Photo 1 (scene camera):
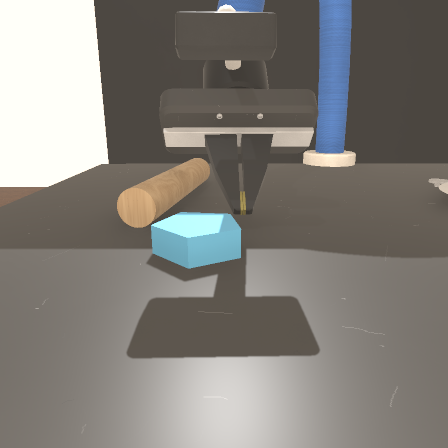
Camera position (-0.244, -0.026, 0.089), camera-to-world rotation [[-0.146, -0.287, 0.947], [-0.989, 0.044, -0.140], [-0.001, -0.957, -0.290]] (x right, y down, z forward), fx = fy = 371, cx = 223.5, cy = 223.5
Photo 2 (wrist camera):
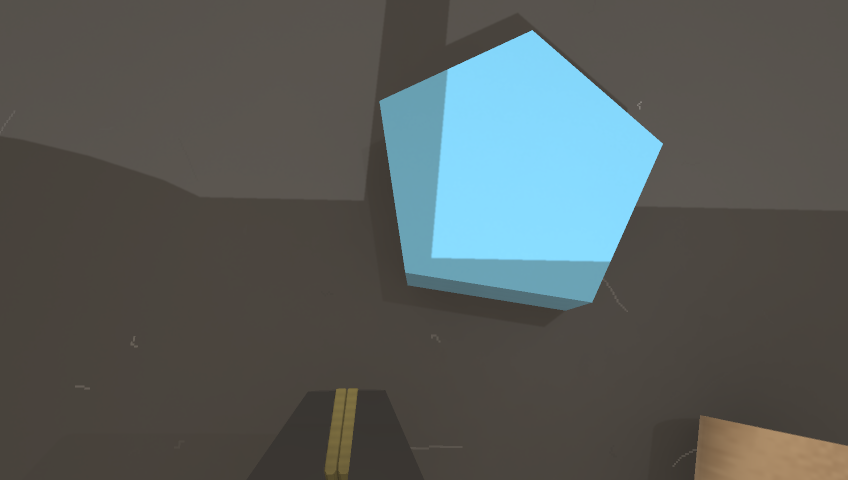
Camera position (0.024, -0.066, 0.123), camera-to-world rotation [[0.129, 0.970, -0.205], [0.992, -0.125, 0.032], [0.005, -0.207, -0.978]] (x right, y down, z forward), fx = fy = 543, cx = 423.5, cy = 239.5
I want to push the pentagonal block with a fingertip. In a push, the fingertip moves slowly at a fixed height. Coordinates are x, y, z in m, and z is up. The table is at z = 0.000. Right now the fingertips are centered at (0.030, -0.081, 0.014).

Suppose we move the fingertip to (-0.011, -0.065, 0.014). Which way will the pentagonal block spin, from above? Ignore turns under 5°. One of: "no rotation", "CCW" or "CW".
CW

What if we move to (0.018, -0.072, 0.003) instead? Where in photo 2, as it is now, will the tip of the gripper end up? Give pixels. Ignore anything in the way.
(391, 330)

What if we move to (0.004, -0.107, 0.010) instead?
(215, 283)
